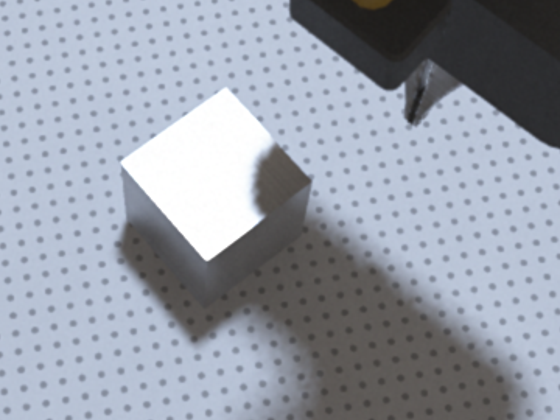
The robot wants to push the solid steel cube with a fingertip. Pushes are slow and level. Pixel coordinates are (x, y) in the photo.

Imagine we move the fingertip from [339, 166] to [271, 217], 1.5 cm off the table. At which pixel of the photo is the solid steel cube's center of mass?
[214, 200]

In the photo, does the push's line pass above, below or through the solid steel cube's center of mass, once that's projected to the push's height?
Below it

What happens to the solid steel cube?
It slides, and turns clockwise by about 5° (seen from above).
